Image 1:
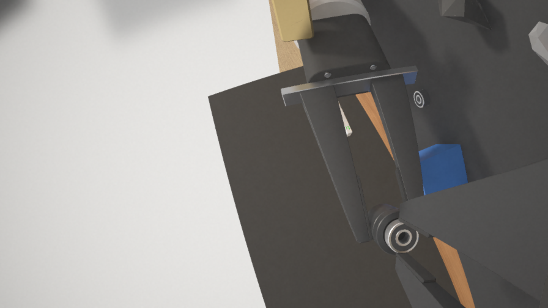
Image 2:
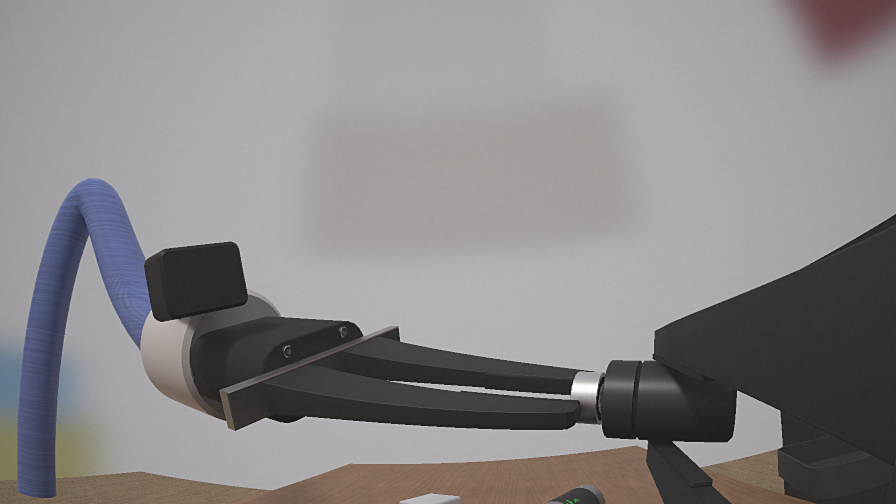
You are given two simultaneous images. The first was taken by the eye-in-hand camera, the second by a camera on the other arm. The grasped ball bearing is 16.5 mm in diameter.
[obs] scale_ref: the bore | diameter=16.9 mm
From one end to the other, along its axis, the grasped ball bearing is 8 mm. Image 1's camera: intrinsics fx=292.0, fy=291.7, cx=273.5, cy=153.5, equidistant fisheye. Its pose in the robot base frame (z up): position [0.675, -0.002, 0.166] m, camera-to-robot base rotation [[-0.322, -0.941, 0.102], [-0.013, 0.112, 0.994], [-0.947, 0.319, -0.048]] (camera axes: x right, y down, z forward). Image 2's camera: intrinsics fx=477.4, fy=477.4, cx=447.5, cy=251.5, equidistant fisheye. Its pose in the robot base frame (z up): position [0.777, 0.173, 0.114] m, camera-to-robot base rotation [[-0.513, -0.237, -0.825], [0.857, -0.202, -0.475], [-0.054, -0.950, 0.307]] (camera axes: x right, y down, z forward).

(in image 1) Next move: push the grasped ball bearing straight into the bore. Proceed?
Yes. It's lined up and straight, so slide it straight in.
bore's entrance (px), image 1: (398, 233)
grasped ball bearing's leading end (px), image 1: (399, 234)
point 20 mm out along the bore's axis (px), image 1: (409, 242)
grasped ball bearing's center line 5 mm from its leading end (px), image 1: (402, 236)
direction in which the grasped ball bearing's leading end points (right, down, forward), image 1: [0.13, 0.06, 0.99]
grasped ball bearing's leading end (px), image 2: (602, 398)
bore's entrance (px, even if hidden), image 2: (609, 398)
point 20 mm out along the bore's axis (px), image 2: (549, 395)
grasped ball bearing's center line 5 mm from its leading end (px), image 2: (586, 397)
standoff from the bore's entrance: 2 mm
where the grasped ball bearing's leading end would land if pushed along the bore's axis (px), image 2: (609, 398)
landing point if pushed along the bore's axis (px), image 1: (398, 233)
